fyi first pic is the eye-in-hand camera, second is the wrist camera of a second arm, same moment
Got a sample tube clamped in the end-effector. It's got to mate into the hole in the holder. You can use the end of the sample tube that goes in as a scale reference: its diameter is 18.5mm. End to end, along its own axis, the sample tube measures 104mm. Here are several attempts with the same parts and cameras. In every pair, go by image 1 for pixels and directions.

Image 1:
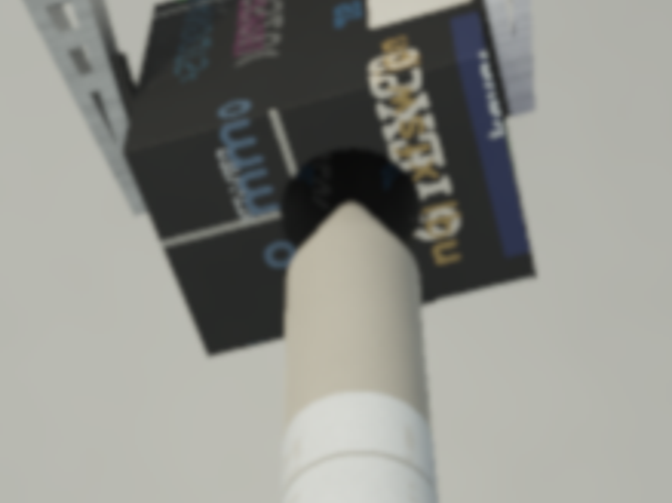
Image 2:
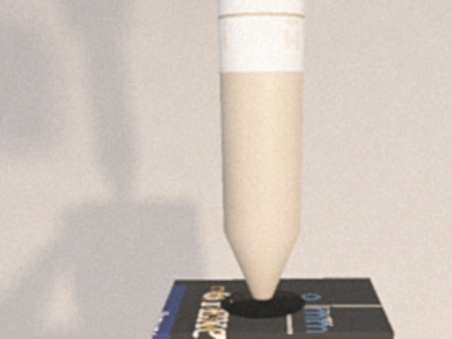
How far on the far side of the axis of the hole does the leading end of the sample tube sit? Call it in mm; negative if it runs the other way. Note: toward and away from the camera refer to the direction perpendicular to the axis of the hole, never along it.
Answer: -0.2
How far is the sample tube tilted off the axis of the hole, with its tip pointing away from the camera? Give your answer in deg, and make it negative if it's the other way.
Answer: -2.7
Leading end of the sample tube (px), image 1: (350, 217)
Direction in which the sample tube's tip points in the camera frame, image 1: [0.01, -0.68, 0.73]

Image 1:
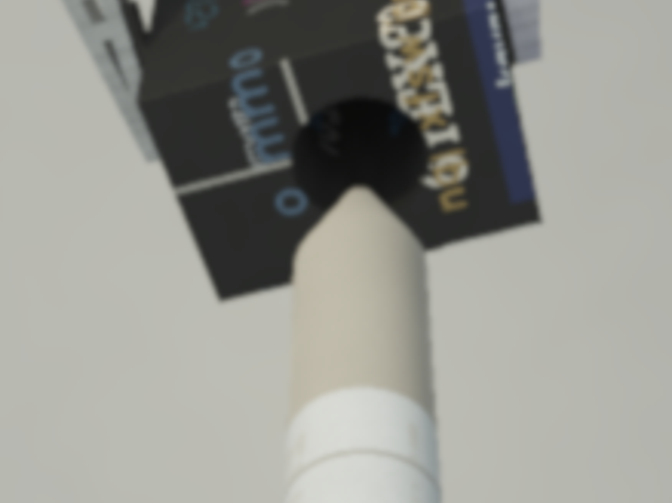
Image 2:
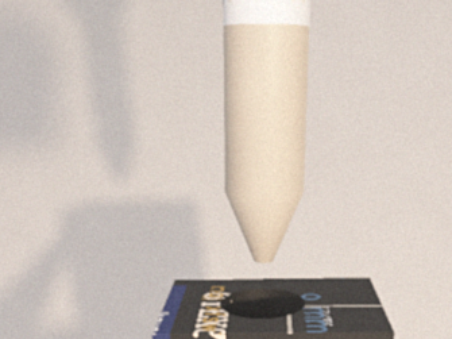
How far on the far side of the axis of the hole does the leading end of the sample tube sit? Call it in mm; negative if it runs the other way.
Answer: 0.3
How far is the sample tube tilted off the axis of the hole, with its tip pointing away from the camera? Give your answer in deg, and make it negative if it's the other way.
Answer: -2.1
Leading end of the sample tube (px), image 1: (360, 201)
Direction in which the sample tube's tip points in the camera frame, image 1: [0.02, -0.71, 0.70]

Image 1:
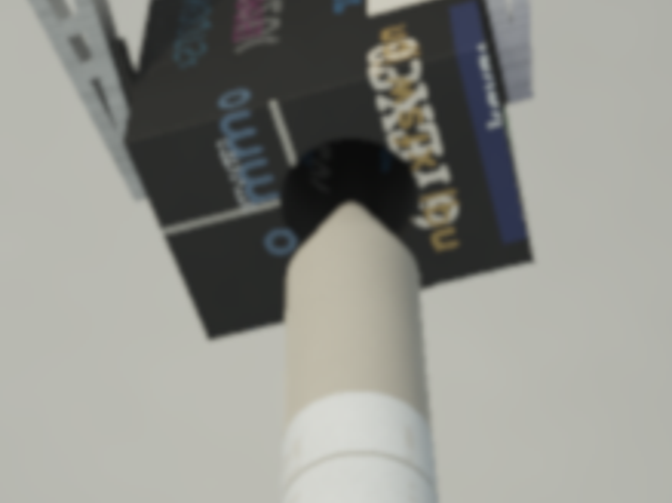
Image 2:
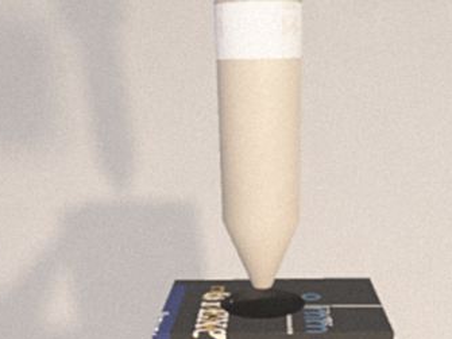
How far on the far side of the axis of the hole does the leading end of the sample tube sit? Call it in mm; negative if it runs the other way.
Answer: 0.0
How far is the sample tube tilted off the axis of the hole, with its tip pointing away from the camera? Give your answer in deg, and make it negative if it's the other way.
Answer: 0.0
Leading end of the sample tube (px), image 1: (350, 217)
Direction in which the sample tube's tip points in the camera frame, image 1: [0.01, -0.68, 0.73]

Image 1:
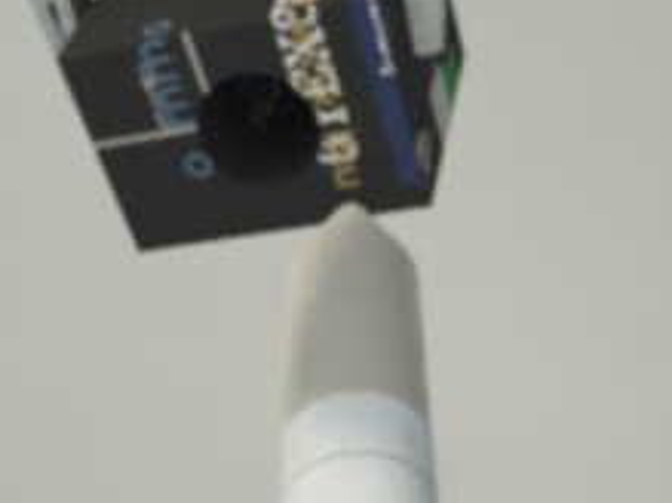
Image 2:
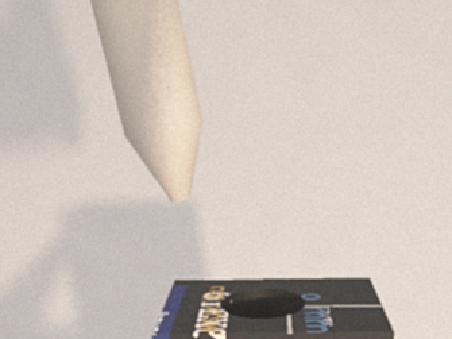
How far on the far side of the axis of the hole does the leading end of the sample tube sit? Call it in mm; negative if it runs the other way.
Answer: -7.9
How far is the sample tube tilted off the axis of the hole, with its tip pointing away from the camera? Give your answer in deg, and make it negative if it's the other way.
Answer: 3.7
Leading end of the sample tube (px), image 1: (350, 217)
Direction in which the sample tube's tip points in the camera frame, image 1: [0.01, -0.68, 0.73]
